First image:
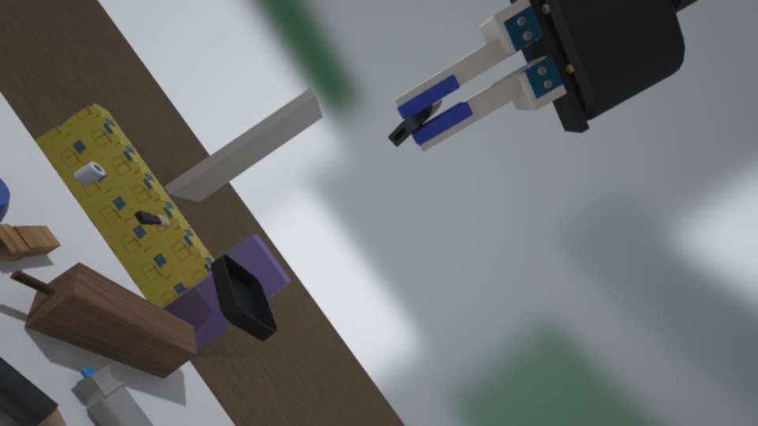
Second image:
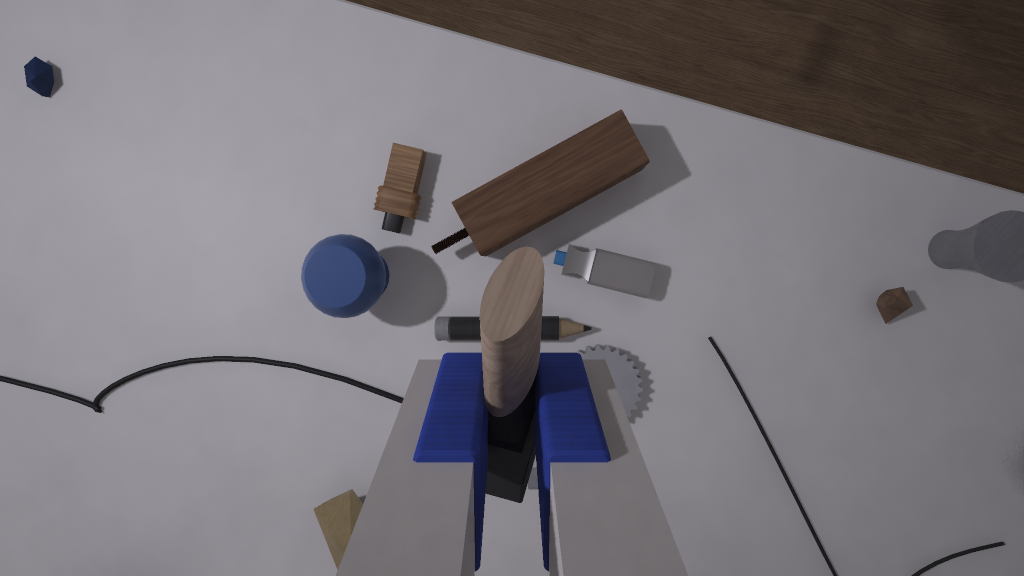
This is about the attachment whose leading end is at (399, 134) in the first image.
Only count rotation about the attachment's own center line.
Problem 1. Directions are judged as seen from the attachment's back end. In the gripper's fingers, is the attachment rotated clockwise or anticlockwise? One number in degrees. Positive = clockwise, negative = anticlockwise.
16

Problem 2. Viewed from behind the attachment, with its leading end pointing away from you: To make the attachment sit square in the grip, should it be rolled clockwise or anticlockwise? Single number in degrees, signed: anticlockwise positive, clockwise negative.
16

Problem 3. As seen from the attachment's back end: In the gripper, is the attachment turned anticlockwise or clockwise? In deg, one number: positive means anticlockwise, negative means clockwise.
-16

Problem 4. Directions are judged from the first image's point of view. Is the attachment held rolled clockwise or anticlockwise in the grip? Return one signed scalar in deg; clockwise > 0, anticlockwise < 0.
-16
